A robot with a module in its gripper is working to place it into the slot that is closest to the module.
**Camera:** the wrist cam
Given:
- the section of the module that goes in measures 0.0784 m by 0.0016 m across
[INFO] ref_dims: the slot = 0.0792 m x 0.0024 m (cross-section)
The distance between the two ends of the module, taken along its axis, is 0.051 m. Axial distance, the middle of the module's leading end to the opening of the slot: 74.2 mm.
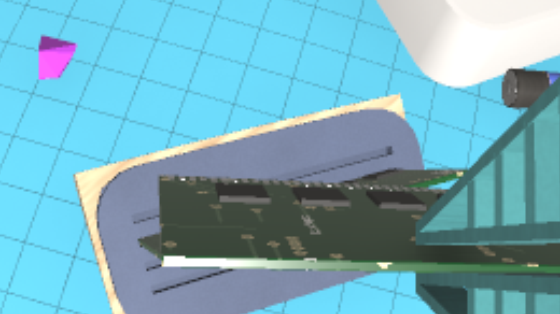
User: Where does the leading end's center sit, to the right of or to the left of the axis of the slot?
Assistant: Left
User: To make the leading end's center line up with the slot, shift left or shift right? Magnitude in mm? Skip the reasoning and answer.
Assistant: Right, 1.6 mm
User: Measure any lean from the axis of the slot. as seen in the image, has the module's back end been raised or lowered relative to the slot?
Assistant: it's been lowered.
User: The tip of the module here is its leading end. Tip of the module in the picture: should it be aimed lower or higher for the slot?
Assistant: lower
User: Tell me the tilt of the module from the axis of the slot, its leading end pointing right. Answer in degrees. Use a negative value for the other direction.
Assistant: 7
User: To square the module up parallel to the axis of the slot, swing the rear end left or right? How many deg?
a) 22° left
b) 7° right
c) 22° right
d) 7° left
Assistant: b
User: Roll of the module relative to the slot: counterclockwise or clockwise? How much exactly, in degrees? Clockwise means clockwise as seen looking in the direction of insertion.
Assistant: Clockwise, 16°
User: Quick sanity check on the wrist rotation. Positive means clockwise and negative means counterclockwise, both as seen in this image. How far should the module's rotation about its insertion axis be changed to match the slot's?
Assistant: -16°
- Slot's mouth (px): (267, 182)
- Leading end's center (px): (358, 187)
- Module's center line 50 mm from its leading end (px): (441, 265)
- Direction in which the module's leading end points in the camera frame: [-0.30, -0.30, 0.91]
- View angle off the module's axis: 19°
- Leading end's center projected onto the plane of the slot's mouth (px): (262, 183)
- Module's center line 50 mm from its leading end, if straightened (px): (485, 194)
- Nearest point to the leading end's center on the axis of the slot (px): (365, 185)
